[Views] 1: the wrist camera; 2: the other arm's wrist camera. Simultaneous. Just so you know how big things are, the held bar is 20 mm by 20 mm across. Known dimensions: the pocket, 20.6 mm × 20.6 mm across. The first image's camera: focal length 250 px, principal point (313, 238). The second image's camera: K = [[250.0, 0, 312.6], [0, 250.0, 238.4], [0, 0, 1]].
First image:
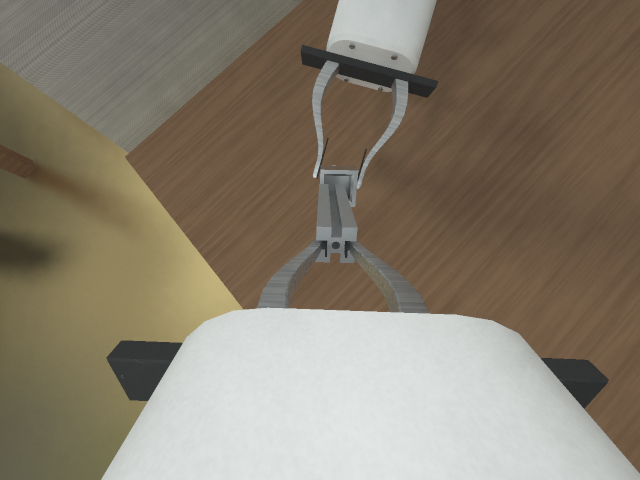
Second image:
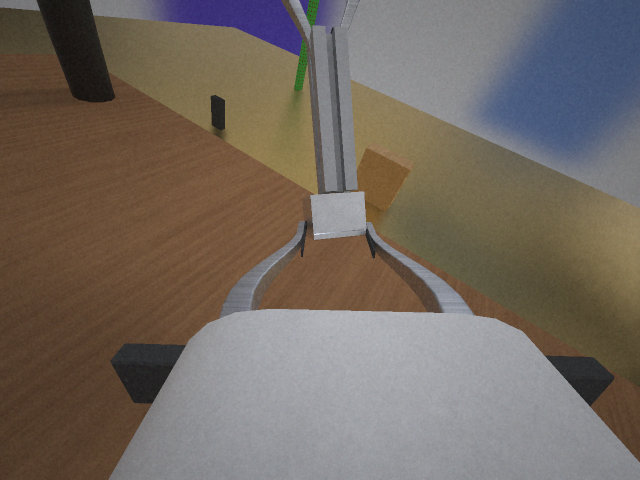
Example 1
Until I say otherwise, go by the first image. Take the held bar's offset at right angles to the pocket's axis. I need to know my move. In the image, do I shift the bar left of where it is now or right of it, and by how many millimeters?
Right of it, 6 mm
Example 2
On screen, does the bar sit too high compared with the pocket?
No
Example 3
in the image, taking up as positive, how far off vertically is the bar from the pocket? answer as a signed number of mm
-6 mm
